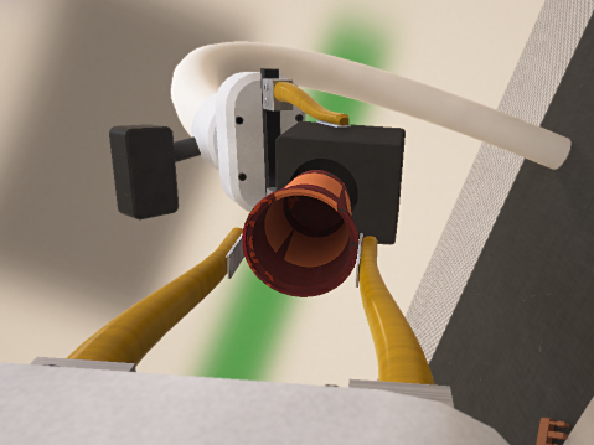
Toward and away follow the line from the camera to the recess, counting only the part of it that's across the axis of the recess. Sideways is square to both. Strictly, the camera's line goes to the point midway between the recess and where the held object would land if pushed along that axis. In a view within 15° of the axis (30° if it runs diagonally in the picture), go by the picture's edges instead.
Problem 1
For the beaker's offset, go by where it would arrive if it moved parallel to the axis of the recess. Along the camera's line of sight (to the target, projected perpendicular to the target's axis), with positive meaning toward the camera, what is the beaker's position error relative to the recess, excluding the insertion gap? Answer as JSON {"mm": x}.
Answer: {"mm": 6}
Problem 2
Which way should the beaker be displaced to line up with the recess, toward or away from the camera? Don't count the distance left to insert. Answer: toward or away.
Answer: away
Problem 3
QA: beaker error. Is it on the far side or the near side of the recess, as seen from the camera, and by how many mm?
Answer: Near side, 6 mm
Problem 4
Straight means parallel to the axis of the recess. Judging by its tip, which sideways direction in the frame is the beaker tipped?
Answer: Left
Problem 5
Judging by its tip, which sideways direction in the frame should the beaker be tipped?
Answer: Right
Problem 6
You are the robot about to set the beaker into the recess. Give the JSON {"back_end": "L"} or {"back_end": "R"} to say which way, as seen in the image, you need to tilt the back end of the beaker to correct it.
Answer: {"back_end": "L"}
